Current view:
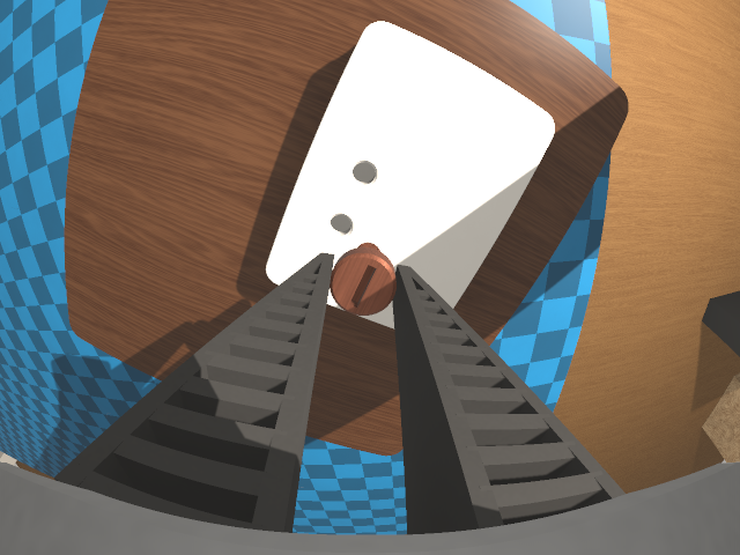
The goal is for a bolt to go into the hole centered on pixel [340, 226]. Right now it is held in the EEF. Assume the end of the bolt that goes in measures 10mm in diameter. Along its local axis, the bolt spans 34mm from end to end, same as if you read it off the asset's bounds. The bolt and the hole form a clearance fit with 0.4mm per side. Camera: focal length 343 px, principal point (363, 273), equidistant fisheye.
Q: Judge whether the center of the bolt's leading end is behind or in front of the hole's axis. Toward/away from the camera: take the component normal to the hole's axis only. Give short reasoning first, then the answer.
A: Tip at (367, 254), hole at (340, 226)
Gap along the axis ≈ 41.9 mm
Pushed straight in, it lands at (366, 220)
Its miss has a component of 7.9 px toward the viewer
Scale that way ≈ 1.95 px/mm
Offset = 7.9 / 1.95 = 4.1 mm
So: in front
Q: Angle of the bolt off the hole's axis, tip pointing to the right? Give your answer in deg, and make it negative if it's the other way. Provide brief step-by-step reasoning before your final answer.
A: Tip at (367, 254)
30 mm back along its center line: (363, 282)
If it were straight, that would be at (368, 295)
The difference has a component of 7.0 px to the left
At about 3.43 px/mm, that's 7.0 / 3.43 = 2.0 mm
Its rear end leans asin(2.0 / 30) = 4° that way, so its tip points to the right
So: 4
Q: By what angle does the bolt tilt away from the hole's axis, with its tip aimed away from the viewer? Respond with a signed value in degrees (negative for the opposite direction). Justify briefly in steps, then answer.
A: If it were straight, the bolt would be seen about 23° from end-on
It's seen about 16° from end-on
Its rear end leans 23 - 16 = 7° toward the viewer, so its tip points away from the viewer
So: 7
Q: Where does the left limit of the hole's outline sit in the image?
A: (329, 225)
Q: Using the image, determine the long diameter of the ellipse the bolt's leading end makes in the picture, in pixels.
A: 26
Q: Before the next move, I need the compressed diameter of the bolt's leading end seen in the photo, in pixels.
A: 25
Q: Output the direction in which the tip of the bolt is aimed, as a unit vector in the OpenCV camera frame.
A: [0.05, -0.32, 0.95]
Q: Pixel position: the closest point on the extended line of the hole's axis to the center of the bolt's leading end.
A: (333, 261)
